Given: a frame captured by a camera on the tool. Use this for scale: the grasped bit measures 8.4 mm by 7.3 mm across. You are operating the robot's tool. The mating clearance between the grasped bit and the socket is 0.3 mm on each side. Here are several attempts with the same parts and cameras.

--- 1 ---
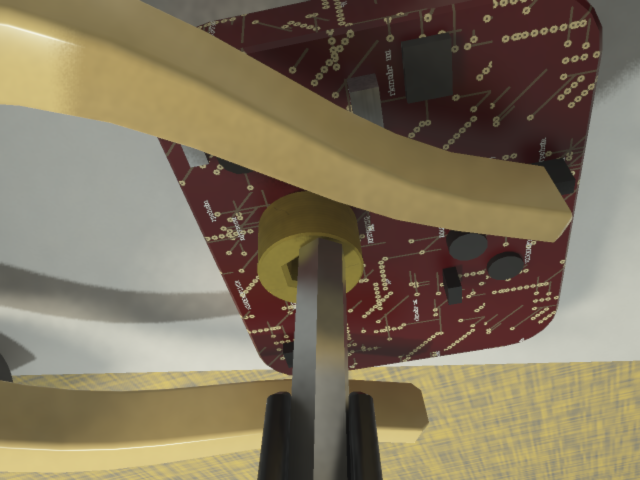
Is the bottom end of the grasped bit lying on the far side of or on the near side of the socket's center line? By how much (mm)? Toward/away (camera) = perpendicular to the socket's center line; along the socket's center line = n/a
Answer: 5 mm to the near side

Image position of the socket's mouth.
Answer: (310, 272)

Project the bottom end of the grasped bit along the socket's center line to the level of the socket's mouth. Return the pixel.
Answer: (322, 251)

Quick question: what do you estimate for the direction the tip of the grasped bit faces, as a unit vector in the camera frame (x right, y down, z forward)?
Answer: [0.01, -0.68, 0.73]

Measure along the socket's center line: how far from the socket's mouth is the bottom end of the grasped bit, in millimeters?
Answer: 0 mm

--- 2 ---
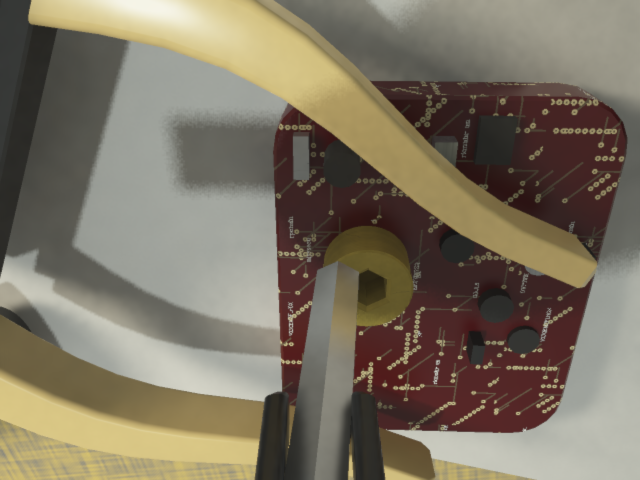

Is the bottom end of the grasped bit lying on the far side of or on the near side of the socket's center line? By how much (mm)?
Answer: 12 mm to the near side

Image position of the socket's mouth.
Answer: (367, 290)

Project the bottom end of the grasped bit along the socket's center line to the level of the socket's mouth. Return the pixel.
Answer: (338, 241)

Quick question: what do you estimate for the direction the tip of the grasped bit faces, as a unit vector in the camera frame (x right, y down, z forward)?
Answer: [0.09, -0.52, 0.85]

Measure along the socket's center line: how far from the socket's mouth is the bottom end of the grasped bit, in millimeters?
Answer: 14 mm

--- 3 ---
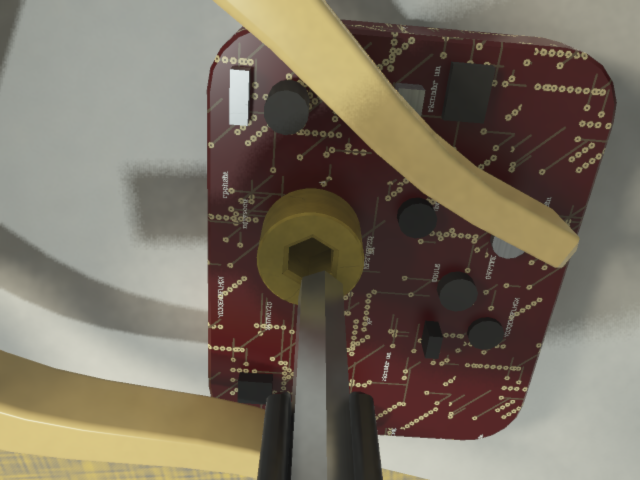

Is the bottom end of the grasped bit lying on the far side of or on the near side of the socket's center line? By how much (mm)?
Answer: 5 mm to the far side

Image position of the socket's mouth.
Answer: (310, 262)

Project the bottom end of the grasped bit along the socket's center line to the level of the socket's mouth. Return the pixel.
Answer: (320, 288)

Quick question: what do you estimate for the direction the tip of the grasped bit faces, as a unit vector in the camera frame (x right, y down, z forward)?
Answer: [0.00, -0.46, 0.89]

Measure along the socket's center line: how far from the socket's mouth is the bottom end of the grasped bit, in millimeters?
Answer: 0 mm

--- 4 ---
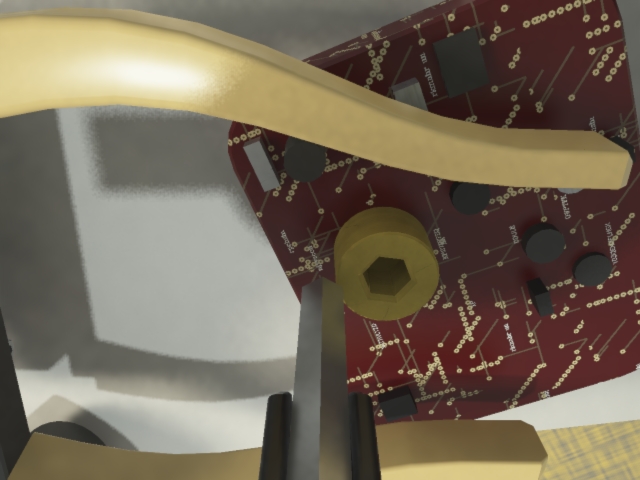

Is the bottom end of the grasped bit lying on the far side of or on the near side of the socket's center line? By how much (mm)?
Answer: 1 mm to the far side

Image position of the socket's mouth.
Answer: (387, 279)

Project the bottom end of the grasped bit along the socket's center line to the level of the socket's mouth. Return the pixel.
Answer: (322, 290)

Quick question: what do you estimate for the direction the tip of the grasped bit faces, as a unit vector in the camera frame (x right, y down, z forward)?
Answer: [0.01, -0.41, 0.91]

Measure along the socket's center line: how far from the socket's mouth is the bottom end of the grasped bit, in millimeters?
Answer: 2 mm

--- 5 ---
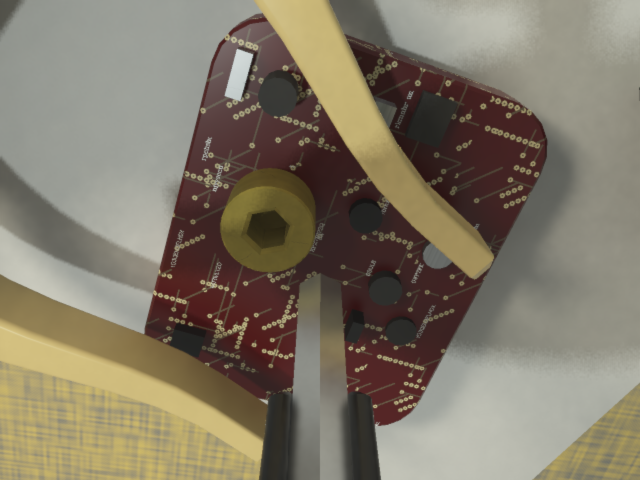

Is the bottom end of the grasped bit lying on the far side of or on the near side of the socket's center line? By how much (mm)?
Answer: 4 mm to the far side

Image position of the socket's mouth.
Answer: (267, 231)

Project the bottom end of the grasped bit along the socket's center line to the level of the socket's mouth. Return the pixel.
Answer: (320, 254)

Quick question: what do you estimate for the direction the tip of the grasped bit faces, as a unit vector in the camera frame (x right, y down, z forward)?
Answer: [0.00, -0.44, 0.90]

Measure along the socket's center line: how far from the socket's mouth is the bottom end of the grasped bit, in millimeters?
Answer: 15 mm

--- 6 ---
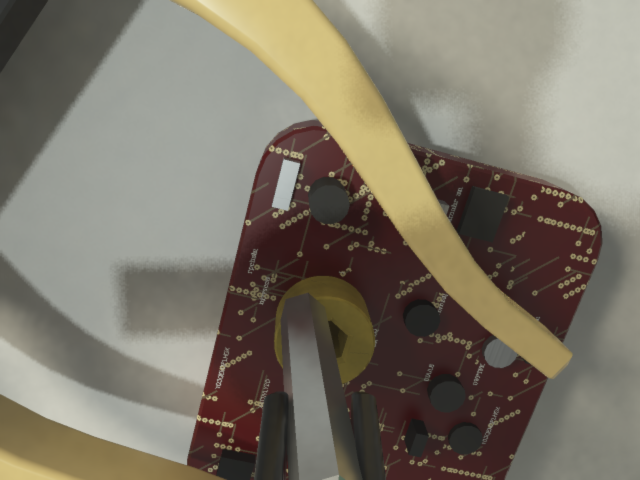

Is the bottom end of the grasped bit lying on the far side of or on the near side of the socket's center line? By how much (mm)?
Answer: 7 mm to the near side

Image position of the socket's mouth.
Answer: (324, 344)

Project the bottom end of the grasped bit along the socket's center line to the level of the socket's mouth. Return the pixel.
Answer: (302, 311)

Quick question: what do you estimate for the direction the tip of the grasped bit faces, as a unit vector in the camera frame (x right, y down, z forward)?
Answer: [-0.09, -0.31, 0.95]

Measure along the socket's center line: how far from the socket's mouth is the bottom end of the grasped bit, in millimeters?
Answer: 0 mm

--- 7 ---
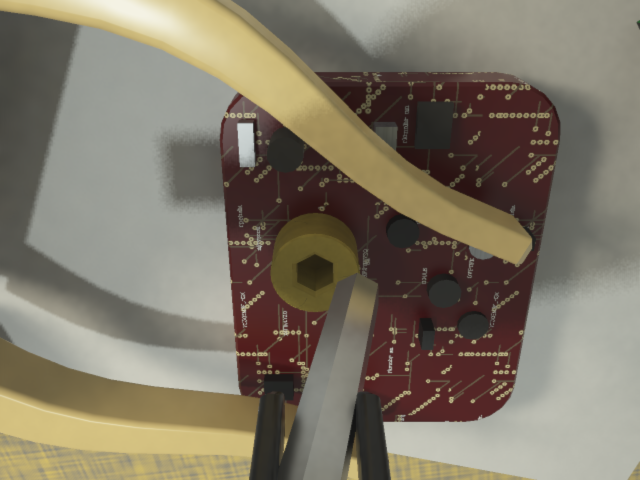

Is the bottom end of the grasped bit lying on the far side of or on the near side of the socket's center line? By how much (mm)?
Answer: 6 mm to the near side

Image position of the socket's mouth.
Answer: (315, 275)

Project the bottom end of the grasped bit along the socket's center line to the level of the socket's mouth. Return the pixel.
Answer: (353, 247)

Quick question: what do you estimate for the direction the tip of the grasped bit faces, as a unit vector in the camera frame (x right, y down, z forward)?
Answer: [0.18, -0.44, 0.88]

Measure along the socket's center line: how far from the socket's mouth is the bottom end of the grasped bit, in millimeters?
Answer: 18 mm

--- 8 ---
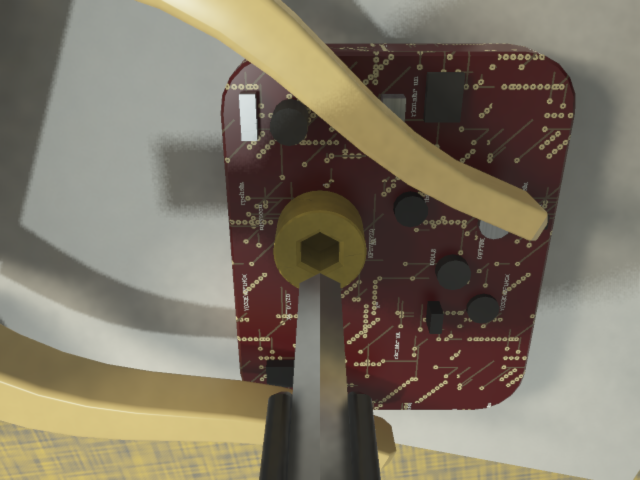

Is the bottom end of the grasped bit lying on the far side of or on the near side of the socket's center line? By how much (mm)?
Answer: 0 mm

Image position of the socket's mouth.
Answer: (319, 253)

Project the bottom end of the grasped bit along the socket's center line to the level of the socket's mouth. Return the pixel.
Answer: (319, 253)

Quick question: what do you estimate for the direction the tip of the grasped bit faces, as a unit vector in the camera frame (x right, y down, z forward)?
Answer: [0.00, -0.44, 0.90]

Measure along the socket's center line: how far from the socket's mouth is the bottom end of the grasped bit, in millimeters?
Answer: 15 mm
